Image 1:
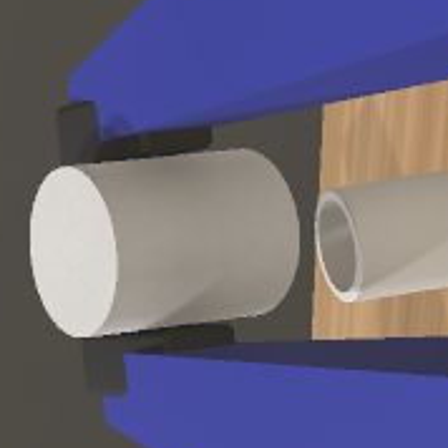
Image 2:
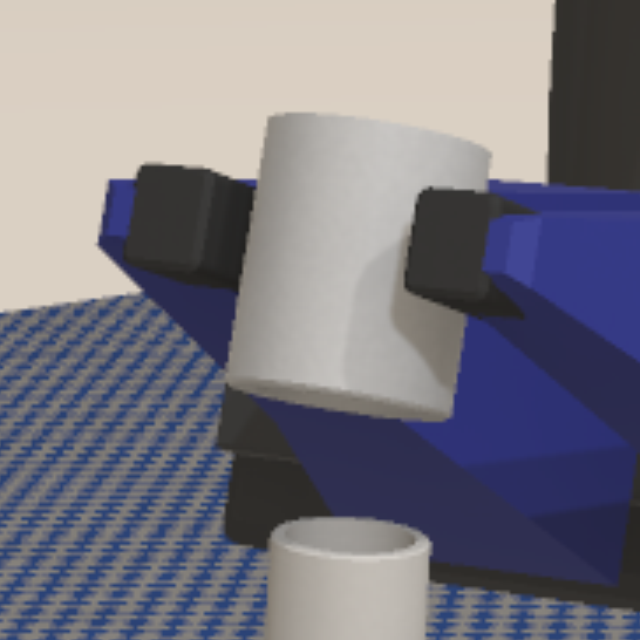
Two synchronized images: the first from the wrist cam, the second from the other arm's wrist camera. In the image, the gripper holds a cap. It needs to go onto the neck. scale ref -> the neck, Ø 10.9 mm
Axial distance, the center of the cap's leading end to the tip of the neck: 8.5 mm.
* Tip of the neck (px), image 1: (336, 246)
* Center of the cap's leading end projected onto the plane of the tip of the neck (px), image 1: (340, 217)
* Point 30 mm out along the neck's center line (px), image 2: (374, 98)
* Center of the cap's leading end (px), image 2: (337, 402)
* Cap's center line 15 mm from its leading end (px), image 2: (371, 187)
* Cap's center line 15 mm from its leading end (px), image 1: (105, 248)
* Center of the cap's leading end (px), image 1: (248, 232)
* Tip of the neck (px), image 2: (350, 536)
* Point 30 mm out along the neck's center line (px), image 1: (20, 297)
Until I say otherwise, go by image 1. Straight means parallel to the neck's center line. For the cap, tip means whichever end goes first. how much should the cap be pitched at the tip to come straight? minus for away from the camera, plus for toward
+17.6°
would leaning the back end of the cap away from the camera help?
yes
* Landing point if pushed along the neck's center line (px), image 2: (330, 523)
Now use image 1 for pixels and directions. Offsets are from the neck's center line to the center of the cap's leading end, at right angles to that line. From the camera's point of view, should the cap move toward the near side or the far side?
Toward the far side.
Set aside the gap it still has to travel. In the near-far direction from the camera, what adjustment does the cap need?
Move it farther from the camera.
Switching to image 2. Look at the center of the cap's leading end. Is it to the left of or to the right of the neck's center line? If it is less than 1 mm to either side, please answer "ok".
Left
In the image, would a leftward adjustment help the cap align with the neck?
No
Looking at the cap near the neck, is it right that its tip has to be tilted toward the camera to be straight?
No
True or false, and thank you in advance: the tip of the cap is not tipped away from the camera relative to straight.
True
